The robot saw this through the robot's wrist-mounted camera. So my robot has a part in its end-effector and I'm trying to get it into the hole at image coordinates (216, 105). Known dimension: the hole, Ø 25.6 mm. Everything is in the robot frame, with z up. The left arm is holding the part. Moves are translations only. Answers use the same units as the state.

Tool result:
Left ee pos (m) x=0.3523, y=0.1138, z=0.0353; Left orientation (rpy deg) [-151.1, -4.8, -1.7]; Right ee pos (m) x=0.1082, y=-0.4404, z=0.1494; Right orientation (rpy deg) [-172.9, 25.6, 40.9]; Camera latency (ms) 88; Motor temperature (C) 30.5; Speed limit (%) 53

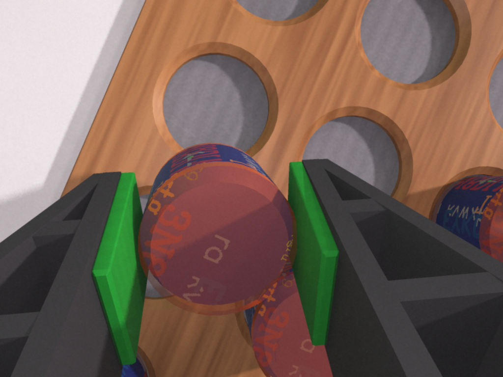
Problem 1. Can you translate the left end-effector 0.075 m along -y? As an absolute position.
x=0.3523, y=0.0388, z=0.0353
